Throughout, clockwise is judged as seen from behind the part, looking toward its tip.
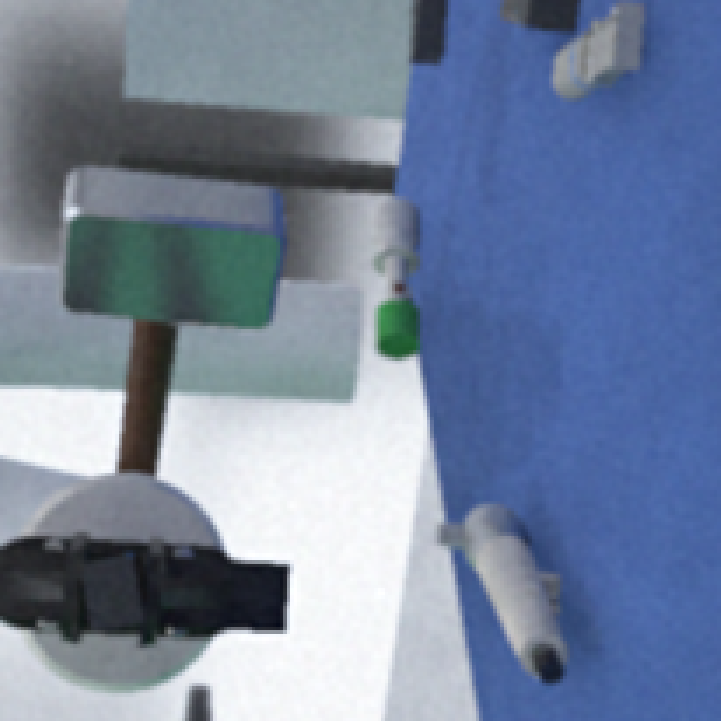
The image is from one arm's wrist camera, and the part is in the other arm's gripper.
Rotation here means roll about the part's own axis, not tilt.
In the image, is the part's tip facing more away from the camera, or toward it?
toward
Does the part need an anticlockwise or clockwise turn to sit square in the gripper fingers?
anticlockwise
